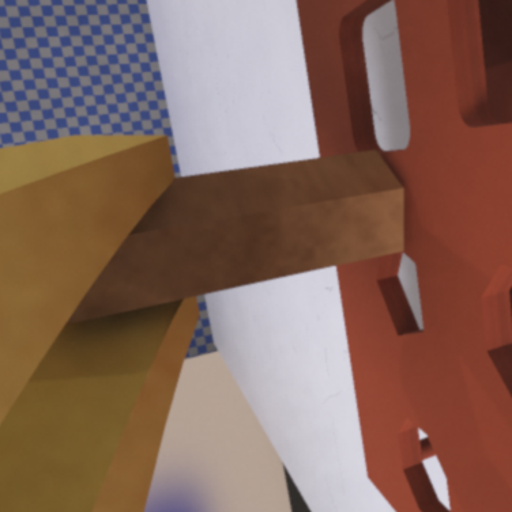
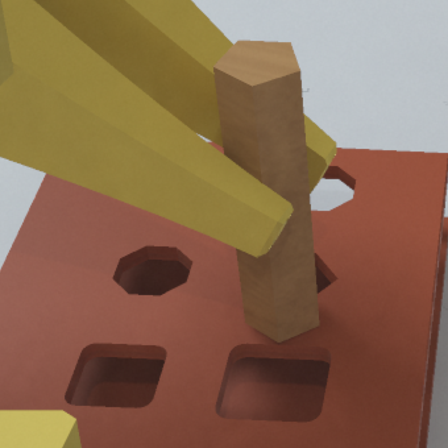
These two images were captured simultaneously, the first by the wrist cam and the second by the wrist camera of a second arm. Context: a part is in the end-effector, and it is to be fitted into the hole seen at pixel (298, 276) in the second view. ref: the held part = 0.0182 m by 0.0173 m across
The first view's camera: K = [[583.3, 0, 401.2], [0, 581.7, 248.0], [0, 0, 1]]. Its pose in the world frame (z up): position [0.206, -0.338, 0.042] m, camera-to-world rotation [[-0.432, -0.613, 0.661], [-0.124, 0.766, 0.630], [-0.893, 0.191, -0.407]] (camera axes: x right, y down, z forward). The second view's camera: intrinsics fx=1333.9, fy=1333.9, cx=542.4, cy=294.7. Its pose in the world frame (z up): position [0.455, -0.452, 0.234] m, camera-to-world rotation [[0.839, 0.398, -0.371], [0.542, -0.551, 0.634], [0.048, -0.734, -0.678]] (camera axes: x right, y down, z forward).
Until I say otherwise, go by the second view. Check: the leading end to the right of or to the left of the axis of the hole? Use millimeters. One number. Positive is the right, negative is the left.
-4.5
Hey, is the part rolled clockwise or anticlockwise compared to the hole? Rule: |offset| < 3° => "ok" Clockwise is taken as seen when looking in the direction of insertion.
Clockwise
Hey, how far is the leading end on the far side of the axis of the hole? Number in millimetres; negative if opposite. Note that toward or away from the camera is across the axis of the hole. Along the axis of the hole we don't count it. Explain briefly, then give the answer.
The second view: leading end at (284, 315), hole at (298, 276)
The first view: leading end at (383, 204), hole at (398, 289)
Let g be the gap along the axis, d the offset away from the second view's camera, and s the offset to the right in the second view
s ≈ -4.5 mm
In the second view it looks -9.3 mm out along the axis: 0.75 g + 0.67 d + 0.01 s = -9.3
In the first view it looks -15.0 mm across the axis (down is positive): 1.0 d - 0.05 s = -15.0
Solving: g = 1.3 mm, d = -15.2 mm
Answer: -15.2
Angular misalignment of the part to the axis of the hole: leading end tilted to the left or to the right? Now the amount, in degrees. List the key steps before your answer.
Leading end at (284, 315)
50 mm back along its center line: (268, 153)
If it were straight, that would be at (265, 153)
The difference has a component of 2.8 px to the right
At about 4.57 px/mm, that's 2.8 / 4.57 = 0.6 mm
Its tail end leans asin(0.6 / 50) = 1° that way, so its leading end points to the left
Answer: 1° left
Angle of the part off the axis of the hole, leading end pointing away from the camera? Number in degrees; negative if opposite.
0
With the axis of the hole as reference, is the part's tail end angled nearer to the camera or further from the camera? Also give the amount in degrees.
0°
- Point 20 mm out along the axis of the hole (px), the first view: (292, 315)
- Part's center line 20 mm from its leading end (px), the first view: (270, 225)
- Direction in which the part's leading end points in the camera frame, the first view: [0.90, -0.19, 0.40]
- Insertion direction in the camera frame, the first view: [0.89, -0.19, 0.41]
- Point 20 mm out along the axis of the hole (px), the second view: (292, 216)
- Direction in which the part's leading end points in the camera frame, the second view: [-0.06, 0.74, 0.67]
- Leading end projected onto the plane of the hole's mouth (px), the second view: (284, 319)
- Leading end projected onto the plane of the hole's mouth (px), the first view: (389, 203)
